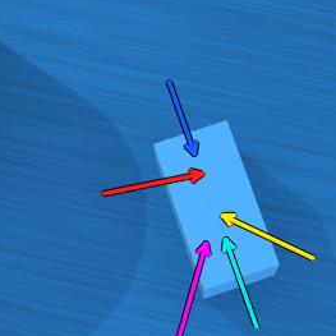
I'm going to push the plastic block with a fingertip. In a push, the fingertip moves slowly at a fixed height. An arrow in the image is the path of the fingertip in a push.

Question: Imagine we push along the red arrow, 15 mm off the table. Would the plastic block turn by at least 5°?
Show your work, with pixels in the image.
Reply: The push goes from (103, 193) to (201, 173).
In the image, it goes mostly right.
The center of mass is at (215, 210).
The push's line passes above the center of mass.
Pushing right, above the center of mass, turns it clockwise.
Answer: Yes
